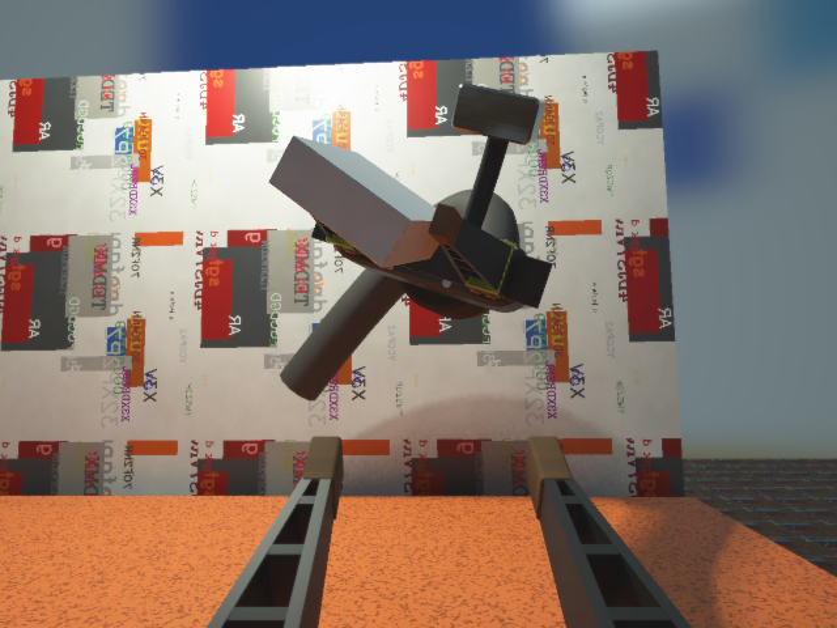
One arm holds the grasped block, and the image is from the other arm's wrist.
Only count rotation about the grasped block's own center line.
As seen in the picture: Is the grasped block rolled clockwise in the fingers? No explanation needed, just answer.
yes
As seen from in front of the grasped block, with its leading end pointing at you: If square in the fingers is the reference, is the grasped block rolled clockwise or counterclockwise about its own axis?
clockwise
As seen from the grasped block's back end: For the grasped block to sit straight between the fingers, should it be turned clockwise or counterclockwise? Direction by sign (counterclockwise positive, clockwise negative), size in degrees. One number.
-19
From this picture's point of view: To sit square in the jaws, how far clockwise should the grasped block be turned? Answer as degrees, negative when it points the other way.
-19
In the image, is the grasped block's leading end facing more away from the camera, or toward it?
toward
